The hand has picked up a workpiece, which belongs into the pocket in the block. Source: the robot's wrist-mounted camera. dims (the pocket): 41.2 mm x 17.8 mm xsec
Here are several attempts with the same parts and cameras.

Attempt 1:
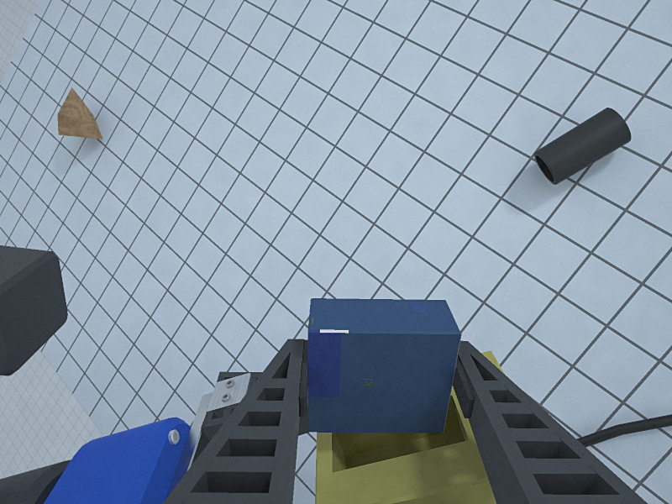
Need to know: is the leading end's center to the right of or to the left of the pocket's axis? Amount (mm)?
Left, 4.1 mm
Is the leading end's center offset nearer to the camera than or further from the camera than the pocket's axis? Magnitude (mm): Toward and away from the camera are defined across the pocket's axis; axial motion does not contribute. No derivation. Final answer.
Further, 4.2 mm
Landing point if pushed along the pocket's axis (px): [379, 426]

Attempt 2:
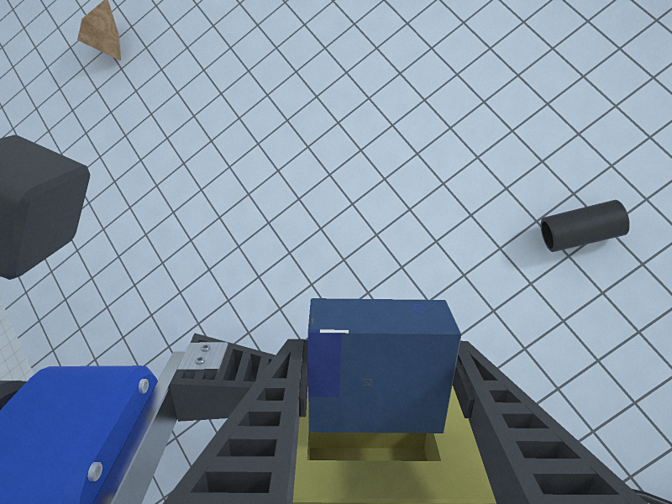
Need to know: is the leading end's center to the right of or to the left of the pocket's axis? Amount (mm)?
0.0 mm
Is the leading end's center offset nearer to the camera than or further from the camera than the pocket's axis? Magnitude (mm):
0.0 mm
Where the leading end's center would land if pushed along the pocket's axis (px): [371, 436]

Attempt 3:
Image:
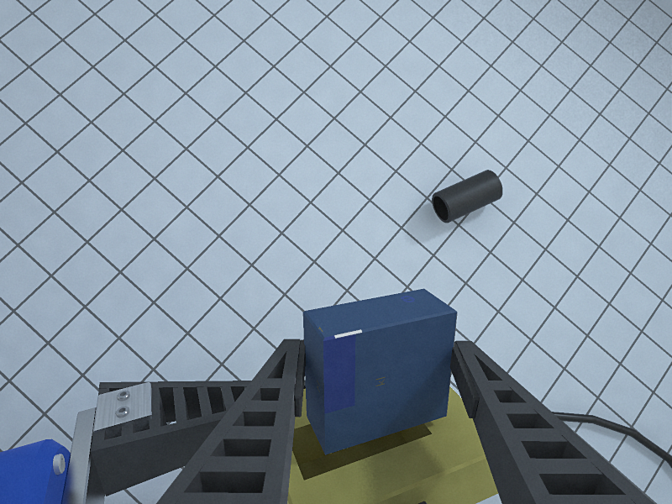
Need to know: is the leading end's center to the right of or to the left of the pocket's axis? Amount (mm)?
Right, 5.2 mm
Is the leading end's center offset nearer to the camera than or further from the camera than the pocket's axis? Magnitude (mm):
Further, 3.8 mm
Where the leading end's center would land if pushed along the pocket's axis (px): [376, 424]

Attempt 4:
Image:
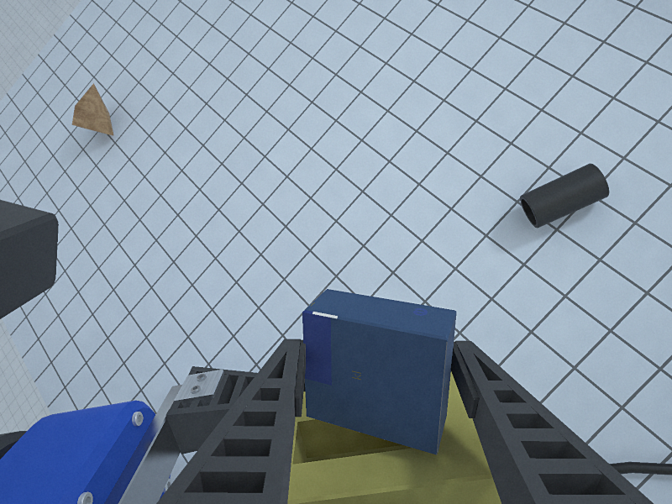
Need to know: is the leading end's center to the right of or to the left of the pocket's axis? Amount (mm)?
Right, 6.1 mm
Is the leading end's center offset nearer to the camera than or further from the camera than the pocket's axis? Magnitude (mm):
Nearer, 1.3 mm
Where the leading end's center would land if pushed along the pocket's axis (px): [378, 432]

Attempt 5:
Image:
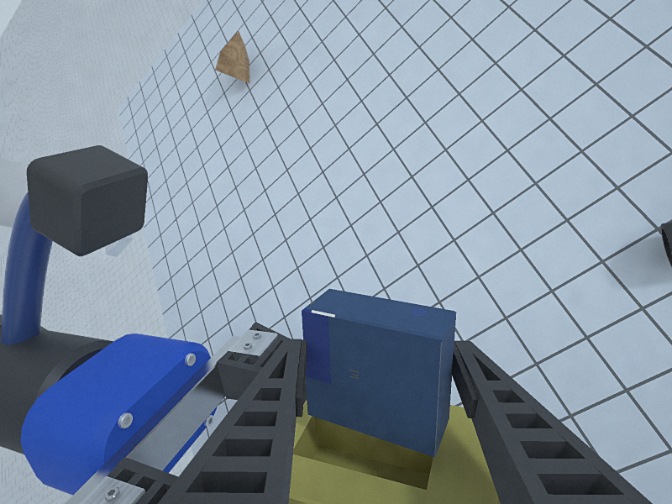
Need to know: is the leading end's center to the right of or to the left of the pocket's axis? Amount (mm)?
Right, 4.9 mm
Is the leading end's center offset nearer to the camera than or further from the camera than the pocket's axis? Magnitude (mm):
Further, 4.0 mm
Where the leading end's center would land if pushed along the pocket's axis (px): [378, 434]

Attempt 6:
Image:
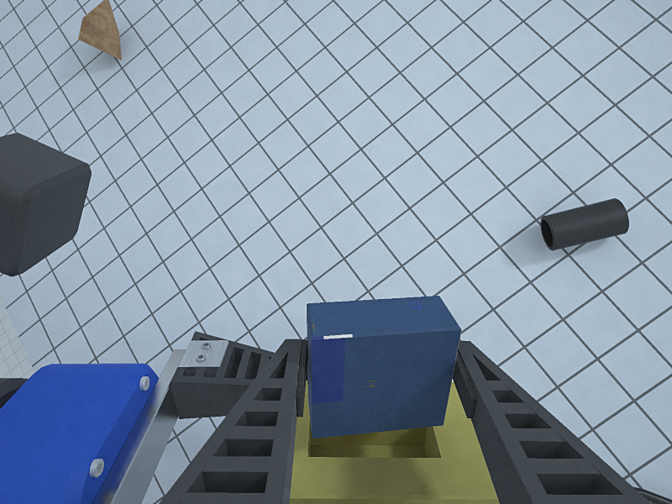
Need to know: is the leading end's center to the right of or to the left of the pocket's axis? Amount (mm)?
Left, 0.2 mm
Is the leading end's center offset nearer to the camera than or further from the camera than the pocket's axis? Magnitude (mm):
Nearer, 0.4 mm
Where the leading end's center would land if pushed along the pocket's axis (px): [371, 434]

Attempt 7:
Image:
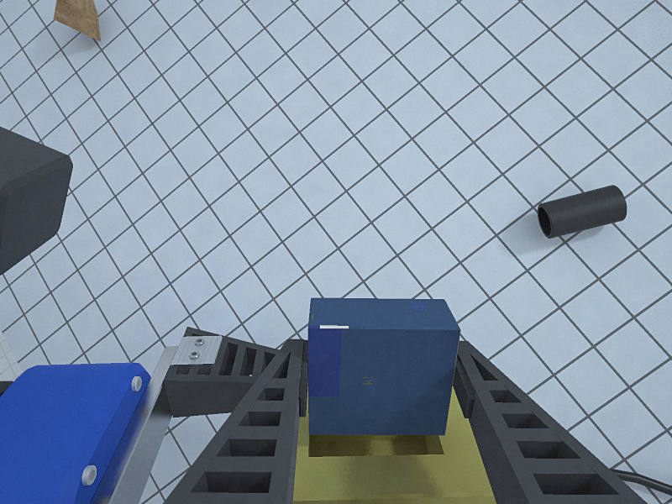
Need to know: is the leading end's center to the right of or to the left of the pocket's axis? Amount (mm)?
Left, 0.1 mm
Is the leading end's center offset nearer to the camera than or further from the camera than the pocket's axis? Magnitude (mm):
Nearer, 0.5 mm
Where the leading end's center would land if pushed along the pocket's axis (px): [372, 432]

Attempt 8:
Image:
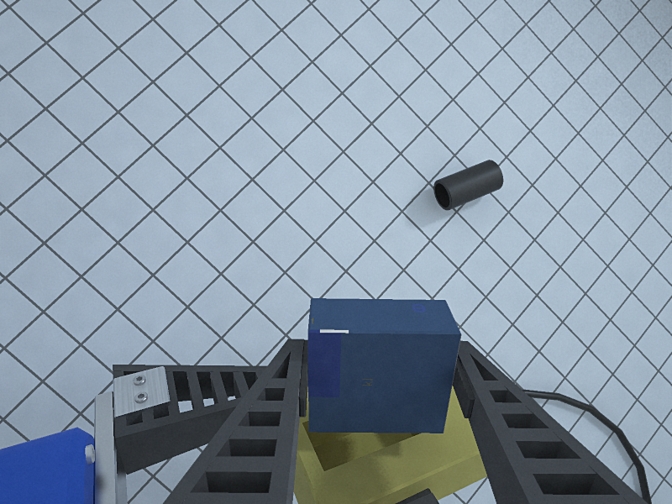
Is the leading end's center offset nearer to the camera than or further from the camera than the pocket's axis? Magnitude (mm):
Nearer, 2.3 mm
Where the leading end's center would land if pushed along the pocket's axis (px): [369, 431]
